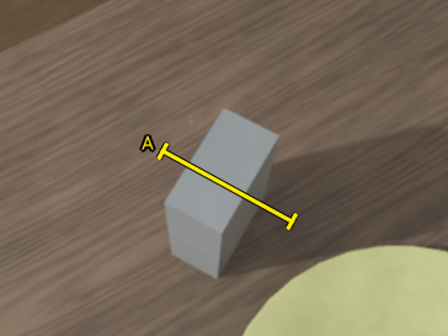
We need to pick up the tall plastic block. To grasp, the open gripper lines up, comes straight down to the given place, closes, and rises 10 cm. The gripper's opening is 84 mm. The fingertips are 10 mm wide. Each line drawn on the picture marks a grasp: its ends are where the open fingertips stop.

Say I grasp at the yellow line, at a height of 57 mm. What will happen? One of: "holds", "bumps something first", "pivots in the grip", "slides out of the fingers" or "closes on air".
holds
